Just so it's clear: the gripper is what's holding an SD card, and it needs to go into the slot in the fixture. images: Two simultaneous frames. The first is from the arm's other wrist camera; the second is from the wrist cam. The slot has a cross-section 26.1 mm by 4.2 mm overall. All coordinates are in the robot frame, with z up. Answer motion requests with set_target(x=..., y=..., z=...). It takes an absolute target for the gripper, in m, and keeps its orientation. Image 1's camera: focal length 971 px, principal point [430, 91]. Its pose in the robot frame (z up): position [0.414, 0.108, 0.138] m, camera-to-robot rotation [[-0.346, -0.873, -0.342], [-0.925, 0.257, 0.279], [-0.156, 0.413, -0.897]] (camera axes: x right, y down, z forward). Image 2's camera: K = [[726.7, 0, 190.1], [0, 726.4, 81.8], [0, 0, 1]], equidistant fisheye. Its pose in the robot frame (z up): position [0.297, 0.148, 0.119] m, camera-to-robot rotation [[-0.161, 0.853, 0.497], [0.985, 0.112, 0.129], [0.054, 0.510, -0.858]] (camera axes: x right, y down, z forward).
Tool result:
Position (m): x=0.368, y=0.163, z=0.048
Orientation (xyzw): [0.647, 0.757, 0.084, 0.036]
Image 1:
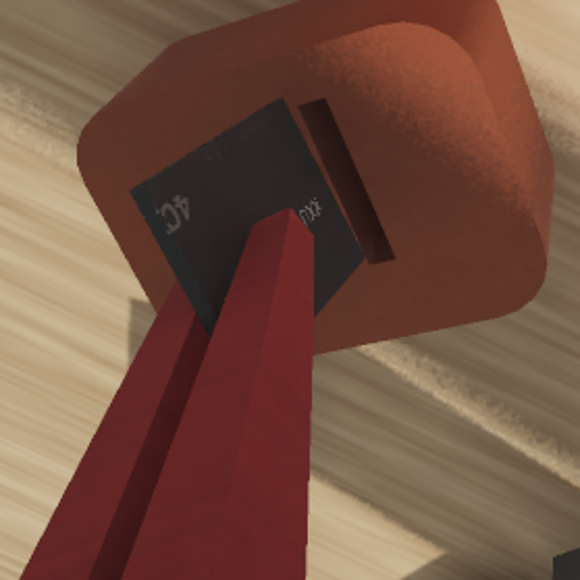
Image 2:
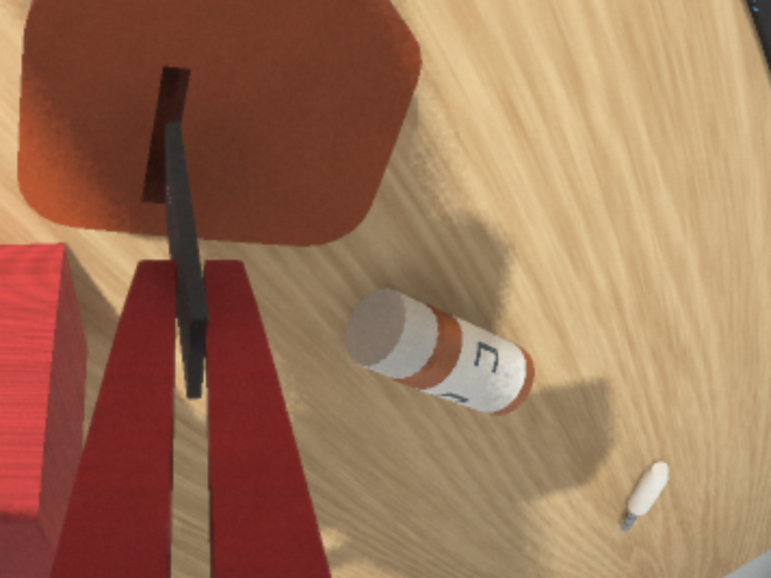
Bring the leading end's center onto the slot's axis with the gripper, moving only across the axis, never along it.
set_target(x=0.364, y=0.161, z=0.048)
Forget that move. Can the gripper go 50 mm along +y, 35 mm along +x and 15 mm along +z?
set_target(x=0.403, y=0.213, z=0.063)
